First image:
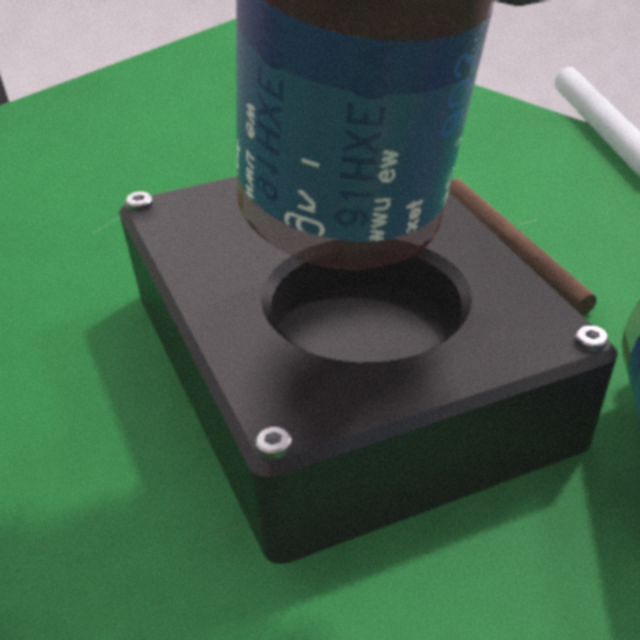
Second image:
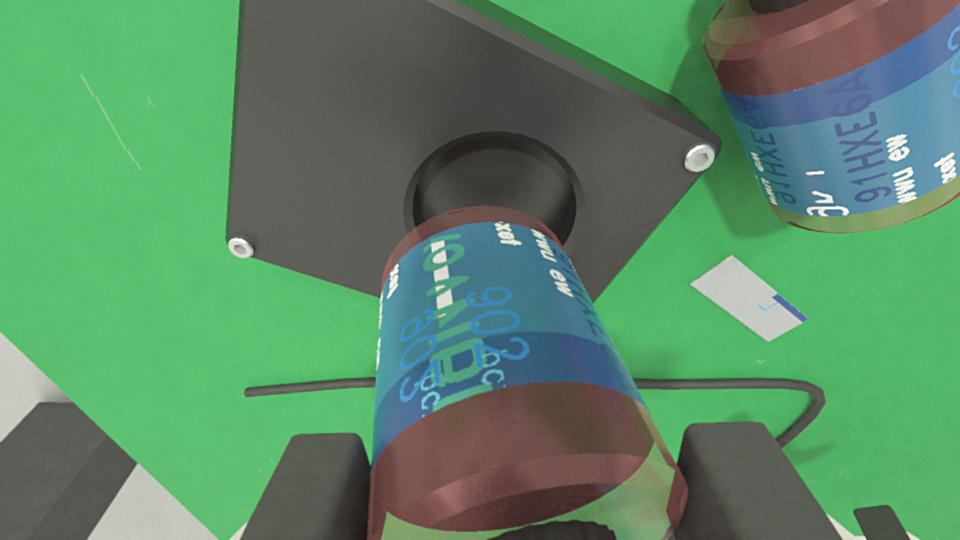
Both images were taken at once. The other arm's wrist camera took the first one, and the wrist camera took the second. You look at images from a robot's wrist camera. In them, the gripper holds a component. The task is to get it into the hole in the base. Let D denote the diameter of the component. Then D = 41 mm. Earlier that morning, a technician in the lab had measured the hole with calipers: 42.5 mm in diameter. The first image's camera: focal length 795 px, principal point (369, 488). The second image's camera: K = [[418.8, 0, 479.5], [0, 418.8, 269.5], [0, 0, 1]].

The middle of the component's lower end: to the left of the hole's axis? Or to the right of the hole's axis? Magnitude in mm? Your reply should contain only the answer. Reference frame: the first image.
5 mm left
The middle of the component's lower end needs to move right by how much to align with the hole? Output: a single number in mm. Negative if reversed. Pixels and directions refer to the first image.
+5
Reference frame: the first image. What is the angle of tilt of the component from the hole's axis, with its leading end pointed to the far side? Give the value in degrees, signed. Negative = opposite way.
+6
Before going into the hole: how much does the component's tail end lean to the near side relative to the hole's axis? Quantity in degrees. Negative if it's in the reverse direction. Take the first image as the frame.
+6
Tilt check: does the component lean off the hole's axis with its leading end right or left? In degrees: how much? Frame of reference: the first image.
7° left
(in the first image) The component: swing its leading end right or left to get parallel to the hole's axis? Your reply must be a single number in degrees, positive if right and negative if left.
+7
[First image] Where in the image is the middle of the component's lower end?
(339, 208)
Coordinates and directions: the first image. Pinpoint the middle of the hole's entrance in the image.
(366, 294)
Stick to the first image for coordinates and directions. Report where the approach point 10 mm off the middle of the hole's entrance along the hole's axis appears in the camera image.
(366, 254)
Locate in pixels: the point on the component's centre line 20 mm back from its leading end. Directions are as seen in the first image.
(351, 114)
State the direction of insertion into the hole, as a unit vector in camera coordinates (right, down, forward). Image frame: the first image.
[0.00, 0.66, 0.75]
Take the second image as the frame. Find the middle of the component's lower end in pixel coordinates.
(475, 281)
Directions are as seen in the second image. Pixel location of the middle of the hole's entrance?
(493, 220)
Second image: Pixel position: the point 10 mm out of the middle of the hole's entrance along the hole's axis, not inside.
(494, 242)
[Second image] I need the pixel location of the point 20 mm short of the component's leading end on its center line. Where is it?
(490, 349)
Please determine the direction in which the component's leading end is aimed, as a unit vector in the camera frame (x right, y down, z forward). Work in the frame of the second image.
[-0.15, -0.61, 0.78]
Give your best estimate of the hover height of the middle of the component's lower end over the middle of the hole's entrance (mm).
20
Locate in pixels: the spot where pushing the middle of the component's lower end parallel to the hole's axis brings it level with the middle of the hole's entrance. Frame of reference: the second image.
(478, 231)
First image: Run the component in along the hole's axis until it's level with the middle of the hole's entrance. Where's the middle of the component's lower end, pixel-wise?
(342, 293)
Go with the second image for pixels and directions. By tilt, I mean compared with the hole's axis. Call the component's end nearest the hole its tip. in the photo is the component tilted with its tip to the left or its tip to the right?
left
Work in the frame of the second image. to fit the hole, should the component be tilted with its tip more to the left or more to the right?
right
